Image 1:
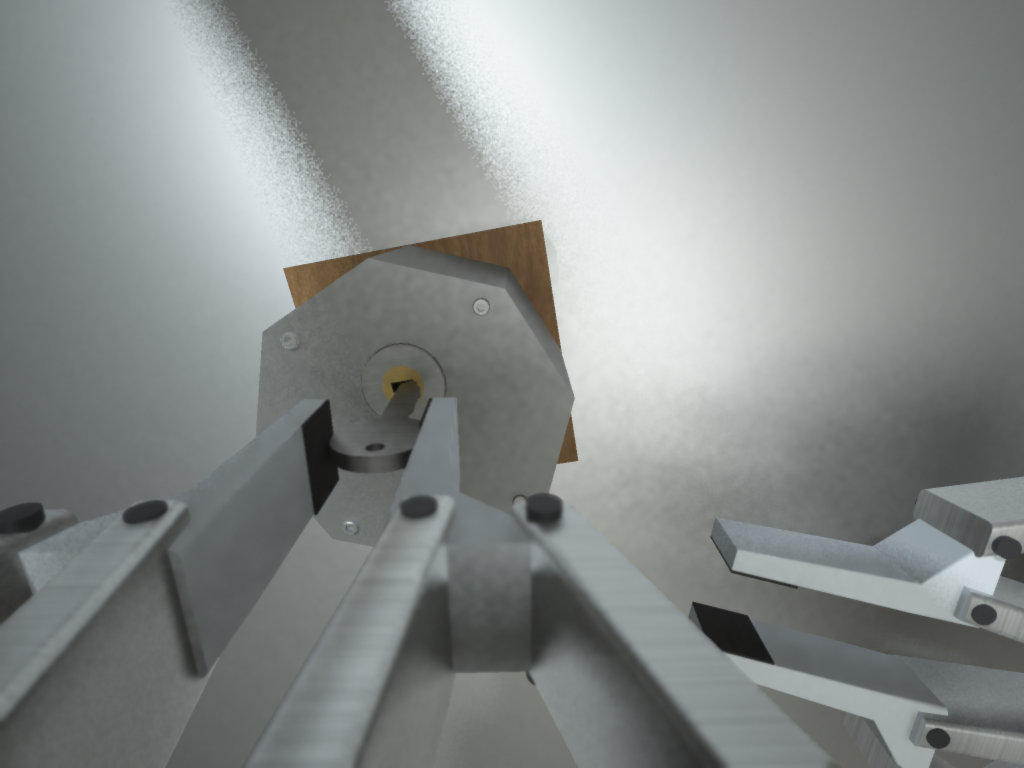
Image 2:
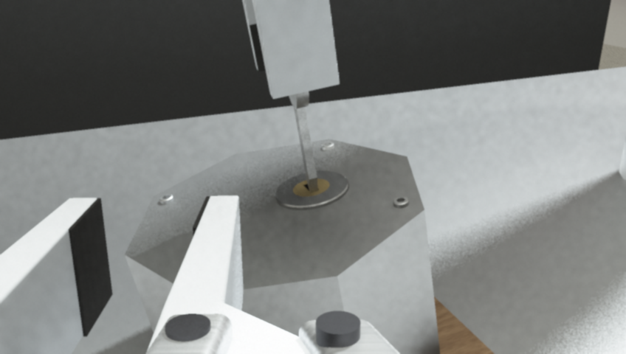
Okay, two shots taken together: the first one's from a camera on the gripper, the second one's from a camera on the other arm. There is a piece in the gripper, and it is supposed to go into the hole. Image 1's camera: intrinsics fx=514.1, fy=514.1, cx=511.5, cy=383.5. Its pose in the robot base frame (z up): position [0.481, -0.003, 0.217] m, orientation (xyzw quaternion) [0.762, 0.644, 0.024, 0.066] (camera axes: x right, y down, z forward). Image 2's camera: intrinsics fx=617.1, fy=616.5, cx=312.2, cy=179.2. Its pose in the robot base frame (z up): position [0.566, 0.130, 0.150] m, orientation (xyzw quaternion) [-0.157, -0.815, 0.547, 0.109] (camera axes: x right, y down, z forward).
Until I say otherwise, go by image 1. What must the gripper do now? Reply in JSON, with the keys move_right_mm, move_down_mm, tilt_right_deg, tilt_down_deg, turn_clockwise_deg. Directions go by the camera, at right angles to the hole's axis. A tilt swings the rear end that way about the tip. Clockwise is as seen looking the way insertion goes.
{"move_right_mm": -3.1, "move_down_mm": 0.3, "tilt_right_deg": -2, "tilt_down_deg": 1, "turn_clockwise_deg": -10}
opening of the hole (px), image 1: [403, 385]
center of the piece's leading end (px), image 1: [413, 385]
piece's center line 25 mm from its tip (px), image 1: [397, 416]
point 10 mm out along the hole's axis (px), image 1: [395, 397]
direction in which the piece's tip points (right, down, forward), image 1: [-0.02, -0.30, 0.95]
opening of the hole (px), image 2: [311, 187]
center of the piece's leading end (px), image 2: [313, 190]
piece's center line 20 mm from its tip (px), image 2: [304, 135]
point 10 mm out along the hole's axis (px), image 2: [305, 160]
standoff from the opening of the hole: 0.2 mm
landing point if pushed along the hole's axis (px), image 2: [314, 191]
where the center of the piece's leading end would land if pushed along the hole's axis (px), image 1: [413, 385]
